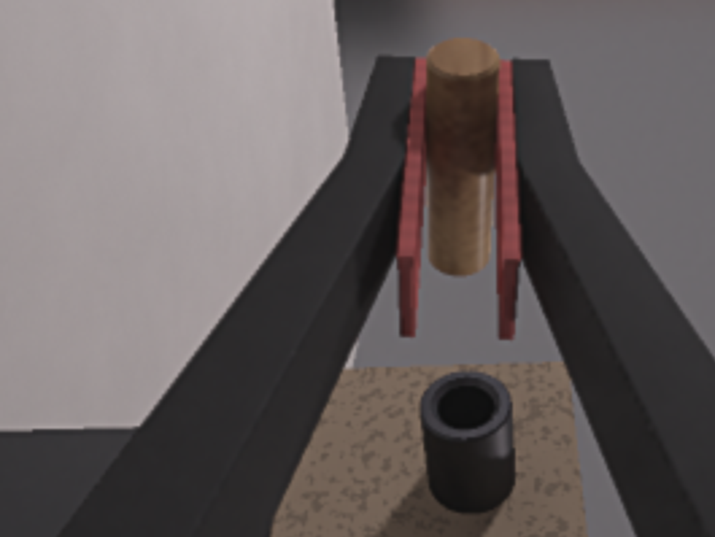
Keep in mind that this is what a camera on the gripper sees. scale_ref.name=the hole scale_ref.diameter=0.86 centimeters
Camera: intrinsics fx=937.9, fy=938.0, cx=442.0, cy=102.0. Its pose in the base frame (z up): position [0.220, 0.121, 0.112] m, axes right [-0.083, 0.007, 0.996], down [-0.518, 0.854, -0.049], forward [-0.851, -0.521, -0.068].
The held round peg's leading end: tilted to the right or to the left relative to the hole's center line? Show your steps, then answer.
Leading end at (458, 255)
30 mm back along its center line: (462, 67)
If it were straight, that would be at (441, 48)
The difference has a component of 19.6 px to the right
At about 8.83 px/mm, that's 19.6 / 8.83 = 2.2 mm
Its rear end leans asin(2.2 / 30) = 4° that way, so its leading end points to the left
Final answer: left
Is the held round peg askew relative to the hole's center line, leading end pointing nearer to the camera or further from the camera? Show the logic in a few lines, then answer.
Leading end at (458, 255)
30 mm back along its center line: (462, 67)
If it were straight, that would be at (441, 48)
The difference has a component of 17.5 px nearer to the camera
At about 3.88 px/mm, that's 17.5 / 3.88 = 4.5 mm
Its rear end leans asin(4.5 / 30) = 9° that way, so its leading end points further from the camera
Final answer: further
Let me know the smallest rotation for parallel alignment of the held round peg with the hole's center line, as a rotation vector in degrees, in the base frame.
[2, 4, -8]
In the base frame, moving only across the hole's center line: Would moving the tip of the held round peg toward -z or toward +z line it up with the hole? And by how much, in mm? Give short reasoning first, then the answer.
Move to the right ≈ -0.9 mm, along [-0.04, -0.07, 1.00]
Move further from the camera ≈ 2.5 mm, along [-0.49, -0.87, -0.08]
z: -0.9 × 1.0 + 2.5 × -0.08 = -1.1 mm
Final answer: -z, 1.1 mm
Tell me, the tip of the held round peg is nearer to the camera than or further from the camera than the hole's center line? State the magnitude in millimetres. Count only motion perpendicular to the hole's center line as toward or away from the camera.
nearer, 2.5 mm
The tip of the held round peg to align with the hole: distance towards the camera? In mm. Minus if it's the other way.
-2.5
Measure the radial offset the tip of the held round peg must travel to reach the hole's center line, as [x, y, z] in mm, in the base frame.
[-1.2, -2.1, -1.1]
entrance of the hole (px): (465, 402)
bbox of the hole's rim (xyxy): [436, 381, 494, 425]
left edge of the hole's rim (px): (436, 405)
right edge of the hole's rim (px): (494, 400)
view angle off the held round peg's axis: 44°
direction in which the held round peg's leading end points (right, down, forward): [-0.01, 0.80, 0.61]
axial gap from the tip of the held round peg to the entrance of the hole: 29.3 mm
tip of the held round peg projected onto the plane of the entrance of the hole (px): (472, 415)
